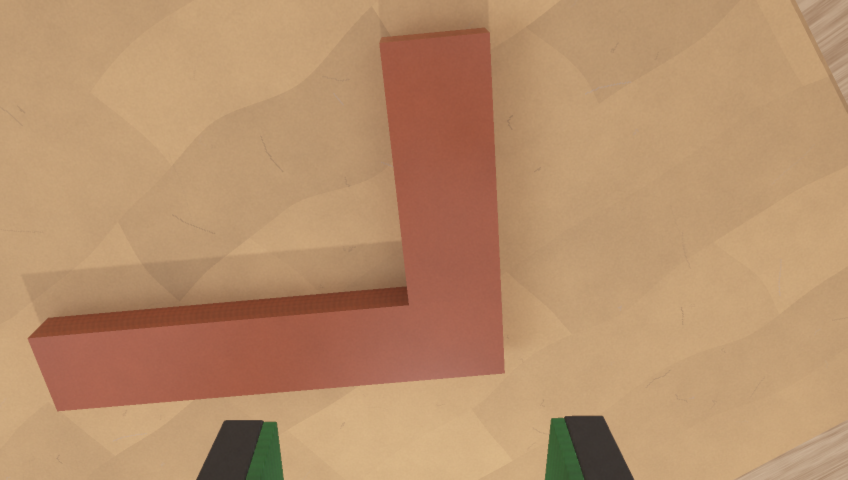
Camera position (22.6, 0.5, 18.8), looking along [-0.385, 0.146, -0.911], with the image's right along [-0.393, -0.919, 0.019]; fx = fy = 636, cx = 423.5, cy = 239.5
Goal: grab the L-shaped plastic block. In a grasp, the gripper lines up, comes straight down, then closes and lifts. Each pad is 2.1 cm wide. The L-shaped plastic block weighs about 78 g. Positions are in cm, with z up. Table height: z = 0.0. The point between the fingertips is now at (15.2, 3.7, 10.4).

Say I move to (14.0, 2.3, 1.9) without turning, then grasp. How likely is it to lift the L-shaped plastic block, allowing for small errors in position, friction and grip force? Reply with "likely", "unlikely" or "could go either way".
unlikely
